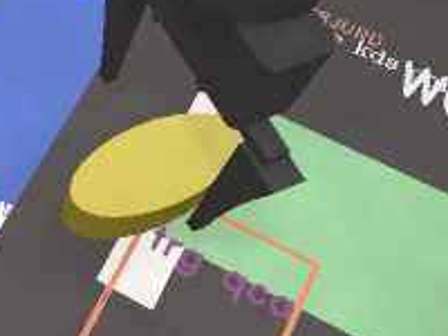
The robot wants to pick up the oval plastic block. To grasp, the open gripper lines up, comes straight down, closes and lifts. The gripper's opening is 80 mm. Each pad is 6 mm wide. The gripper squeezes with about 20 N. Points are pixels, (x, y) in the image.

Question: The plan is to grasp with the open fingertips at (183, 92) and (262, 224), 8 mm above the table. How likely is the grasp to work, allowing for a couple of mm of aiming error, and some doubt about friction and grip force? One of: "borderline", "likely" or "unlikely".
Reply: borderline
